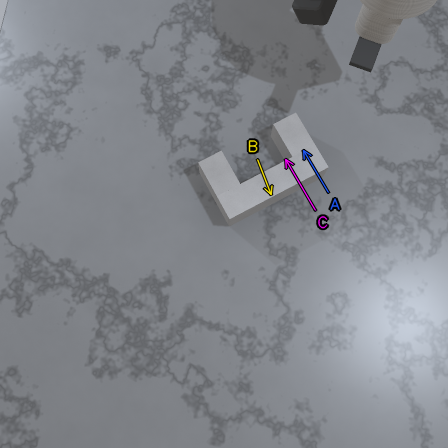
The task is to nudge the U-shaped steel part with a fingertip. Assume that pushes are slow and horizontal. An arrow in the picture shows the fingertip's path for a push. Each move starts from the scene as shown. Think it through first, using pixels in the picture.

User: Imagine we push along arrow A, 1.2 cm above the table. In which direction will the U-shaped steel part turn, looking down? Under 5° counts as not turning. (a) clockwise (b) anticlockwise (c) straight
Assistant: Center of mass: (265, 175)
Path: (328, 192) to (303, 150)
Looking along the push, its line passes 4.9 cm right of the center of mass.
Pushing on the right turns it counterclockwise.
Answer: b

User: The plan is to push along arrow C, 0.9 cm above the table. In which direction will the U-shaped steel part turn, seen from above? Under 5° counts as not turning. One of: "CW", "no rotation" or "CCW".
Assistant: Center of mass: (265, 175)
Path: (315, 210) to (285, 159)
Looking along the push, its line passes 2.8 cm right of the center of mass.
Pushing on the right turns it counterclockwise.
Answer: CCW
